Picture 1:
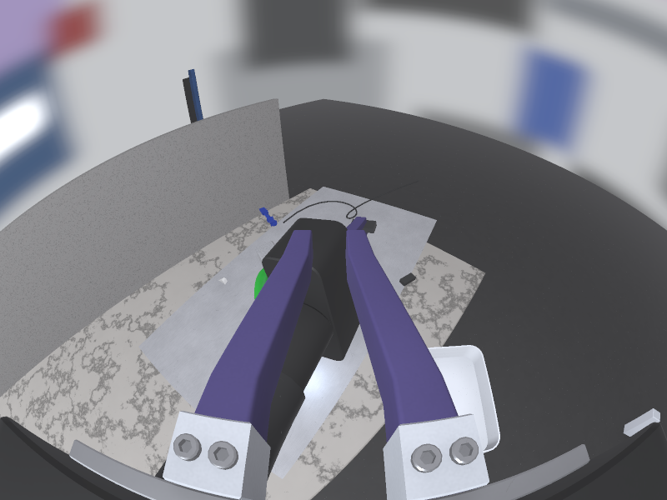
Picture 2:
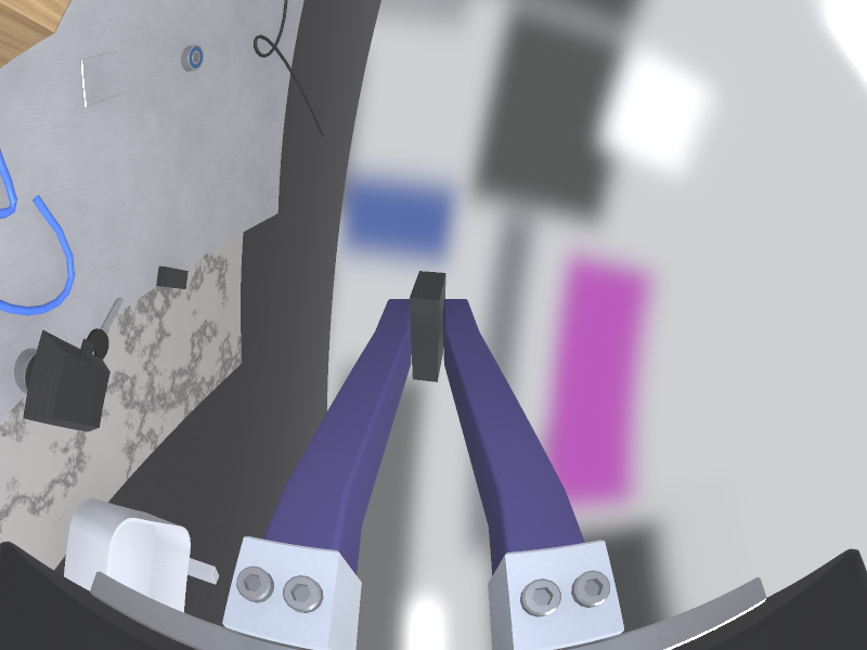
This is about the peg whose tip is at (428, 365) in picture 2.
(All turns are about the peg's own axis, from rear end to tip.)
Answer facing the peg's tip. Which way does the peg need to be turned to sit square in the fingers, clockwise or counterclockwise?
clockwise

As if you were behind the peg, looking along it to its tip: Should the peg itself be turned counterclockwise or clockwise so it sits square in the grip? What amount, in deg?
8° counterclockwise

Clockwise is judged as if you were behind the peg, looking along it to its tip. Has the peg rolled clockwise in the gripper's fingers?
yes

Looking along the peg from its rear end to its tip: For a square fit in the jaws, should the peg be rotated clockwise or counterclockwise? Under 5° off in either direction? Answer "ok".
counterclockwise
